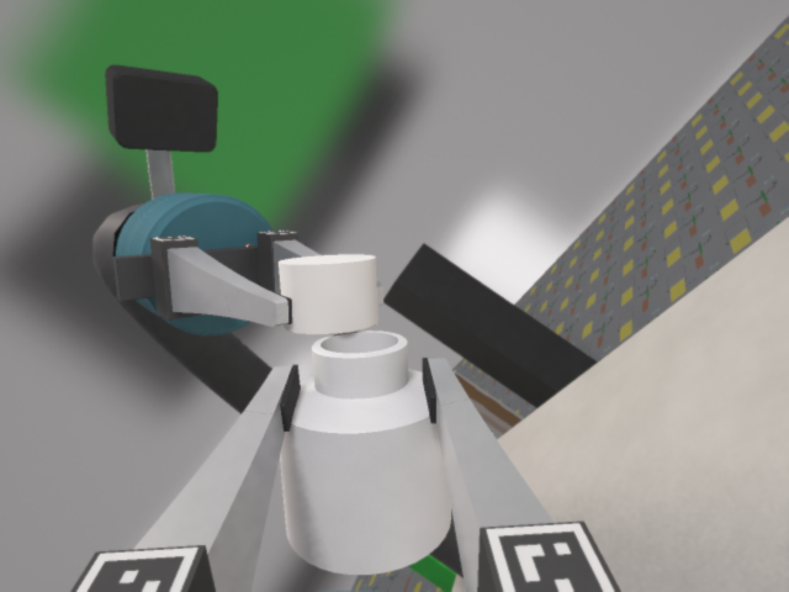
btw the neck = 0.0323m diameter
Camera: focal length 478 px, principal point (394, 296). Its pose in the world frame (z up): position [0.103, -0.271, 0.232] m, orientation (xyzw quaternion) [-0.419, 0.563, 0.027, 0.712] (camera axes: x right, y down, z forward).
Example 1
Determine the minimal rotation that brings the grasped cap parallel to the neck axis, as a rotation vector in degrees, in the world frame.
[0, 0, 0]
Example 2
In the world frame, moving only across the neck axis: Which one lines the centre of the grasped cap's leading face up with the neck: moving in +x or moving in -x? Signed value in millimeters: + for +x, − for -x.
-18.1
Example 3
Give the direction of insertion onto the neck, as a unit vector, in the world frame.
[-0.35, 0.73, -0.59]
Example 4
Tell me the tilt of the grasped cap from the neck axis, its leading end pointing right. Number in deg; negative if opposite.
0
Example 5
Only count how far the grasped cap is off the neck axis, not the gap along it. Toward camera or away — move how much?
28.2 mm toward the camera.
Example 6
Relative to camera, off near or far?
Far
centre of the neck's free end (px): (359, 341)
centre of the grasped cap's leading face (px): (331, 323)
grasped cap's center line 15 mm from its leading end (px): (329, 285)
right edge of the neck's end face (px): (404, 338)
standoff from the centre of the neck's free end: 0.8 mm
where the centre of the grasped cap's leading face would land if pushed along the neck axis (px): (331, 325)
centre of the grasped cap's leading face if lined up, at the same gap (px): (359, 339)
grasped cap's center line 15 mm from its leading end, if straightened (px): (329, 285)
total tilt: 0 degrees
